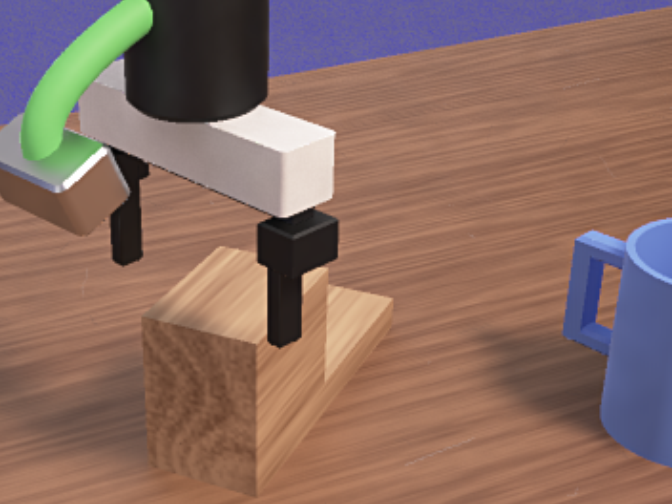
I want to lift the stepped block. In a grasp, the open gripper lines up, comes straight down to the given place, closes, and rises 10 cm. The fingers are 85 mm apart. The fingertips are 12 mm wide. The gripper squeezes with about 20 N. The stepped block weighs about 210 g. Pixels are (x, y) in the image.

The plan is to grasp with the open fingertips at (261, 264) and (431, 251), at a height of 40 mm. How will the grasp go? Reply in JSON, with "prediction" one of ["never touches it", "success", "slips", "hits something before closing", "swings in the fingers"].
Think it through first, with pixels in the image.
Way in: clear.
Between the pads: nothing. They close 24 mm short of it.
Answer: {"prediction": "never touches it"}
